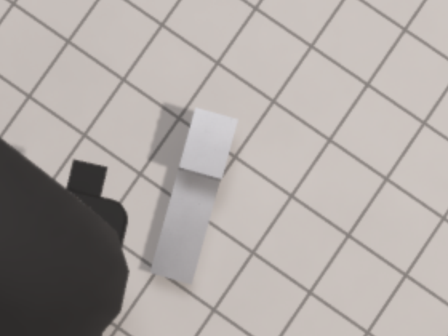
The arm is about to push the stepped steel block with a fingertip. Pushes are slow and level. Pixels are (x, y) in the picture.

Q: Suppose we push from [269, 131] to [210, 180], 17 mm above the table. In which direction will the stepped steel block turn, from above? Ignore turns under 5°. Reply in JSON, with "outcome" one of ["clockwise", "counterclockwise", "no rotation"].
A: {"outcome": "no rotation"}
